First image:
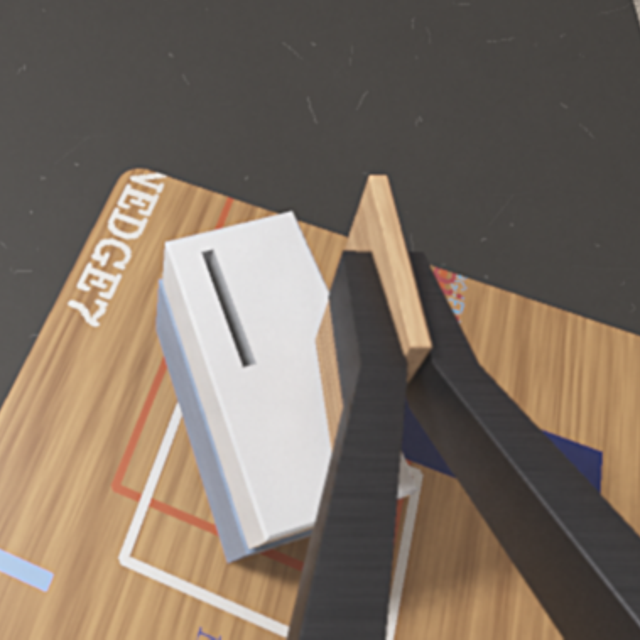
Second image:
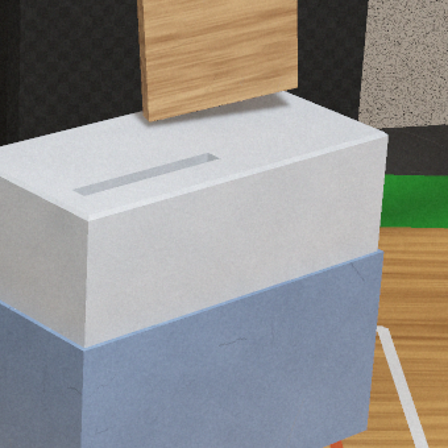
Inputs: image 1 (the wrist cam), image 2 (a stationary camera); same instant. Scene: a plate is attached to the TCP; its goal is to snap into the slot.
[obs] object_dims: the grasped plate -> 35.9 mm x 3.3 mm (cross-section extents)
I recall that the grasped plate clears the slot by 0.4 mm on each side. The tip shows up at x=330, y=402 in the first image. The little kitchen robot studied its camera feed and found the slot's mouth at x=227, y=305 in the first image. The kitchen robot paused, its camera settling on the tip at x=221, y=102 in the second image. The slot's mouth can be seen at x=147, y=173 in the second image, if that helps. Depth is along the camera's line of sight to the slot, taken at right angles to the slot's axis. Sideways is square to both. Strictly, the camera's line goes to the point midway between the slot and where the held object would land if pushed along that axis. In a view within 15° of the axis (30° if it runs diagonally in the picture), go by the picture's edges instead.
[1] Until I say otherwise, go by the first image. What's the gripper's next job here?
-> Tilt the plate's back end 7° right and 4° toward the camera, pivoting on its tip. Turn it 17° counterclockwise, as seen from its back end. Shift the plate 35.8 mm left and 11.5 mm away from the camera. Then slide it straight in.
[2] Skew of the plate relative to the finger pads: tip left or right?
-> Right
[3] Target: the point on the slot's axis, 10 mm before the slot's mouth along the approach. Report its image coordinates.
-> x=231, y=290
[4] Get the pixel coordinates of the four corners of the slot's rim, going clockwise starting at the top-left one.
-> x=200, y=251, x=213, y=248, x=256, y=364, x=242, y=368
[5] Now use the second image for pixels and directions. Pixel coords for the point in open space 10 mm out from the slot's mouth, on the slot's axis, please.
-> x=149, y=127
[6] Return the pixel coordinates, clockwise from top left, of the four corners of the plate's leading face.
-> x=143, y=116, x=291, y=82, x=297, y=87, x=149, y=122
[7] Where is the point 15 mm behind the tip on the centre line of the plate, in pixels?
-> x=219, y=39
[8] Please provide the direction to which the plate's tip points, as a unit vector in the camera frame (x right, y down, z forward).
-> [0.03, 0.84, 0.54]
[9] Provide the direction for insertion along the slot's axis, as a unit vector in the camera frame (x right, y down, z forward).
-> [-0.06, 0.89, 0.45]
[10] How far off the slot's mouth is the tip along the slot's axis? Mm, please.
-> 4.0 mm
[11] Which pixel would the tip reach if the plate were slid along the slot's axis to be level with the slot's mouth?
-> x=220, y=119
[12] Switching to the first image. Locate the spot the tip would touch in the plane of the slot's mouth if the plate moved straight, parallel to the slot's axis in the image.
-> x=326, y=406
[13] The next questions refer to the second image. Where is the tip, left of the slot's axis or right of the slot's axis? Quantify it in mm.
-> 14.8 mm right
